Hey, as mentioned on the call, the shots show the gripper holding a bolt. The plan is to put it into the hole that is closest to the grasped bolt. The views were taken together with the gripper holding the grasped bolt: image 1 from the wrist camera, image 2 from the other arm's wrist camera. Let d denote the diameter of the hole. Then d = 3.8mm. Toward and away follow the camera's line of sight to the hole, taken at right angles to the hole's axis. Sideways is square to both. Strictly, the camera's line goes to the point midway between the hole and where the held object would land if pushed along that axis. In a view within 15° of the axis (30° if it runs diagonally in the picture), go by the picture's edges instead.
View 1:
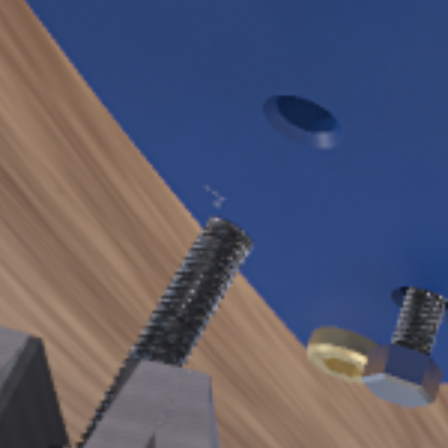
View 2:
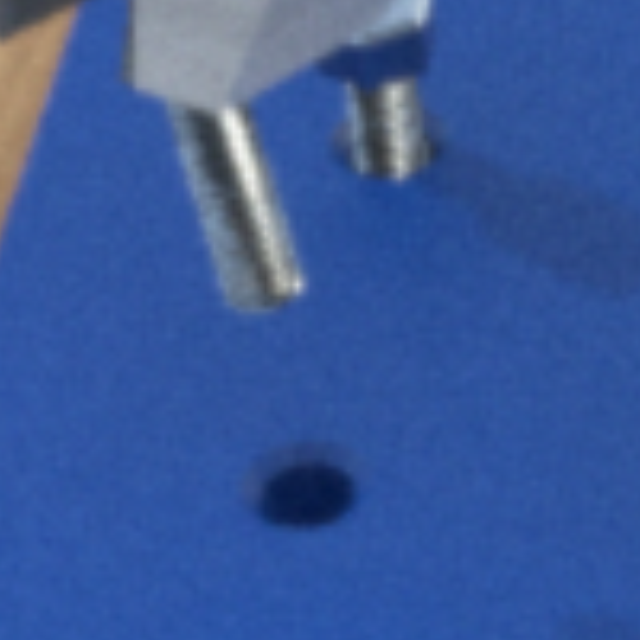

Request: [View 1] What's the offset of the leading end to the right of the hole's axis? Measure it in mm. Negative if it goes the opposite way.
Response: -1.3
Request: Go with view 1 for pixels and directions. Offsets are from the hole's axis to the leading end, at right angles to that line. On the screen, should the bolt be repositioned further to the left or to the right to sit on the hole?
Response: It should be repositioned further to the right.
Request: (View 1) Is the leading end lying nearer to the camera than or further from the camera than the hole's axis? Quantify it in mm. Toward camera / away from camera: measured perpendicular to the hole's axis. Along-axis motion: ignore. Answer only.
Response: Nearer, 0.5 mm
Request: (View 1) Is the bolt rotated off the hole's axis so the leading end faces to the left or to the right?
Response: Right
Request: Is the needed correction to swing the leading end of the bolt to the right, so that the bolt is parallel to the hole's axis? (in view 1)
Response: No
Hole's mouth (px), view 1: [302, 122]
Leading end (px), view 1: [231, 232]
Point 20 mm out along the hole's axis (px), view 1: [176, 433]
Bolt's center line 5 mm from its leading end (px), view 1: [187, 307]
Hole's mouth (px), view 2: [305, 484]
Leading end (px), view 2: [265, 291]
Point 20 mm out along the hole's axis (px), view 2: [237, 63]
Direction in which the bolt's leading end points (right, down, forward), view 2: [0.24, 0.82, 0.52]
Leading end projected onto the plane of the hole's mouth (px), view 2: [293, 463]
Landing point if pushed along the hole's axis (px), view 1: [285, 109]
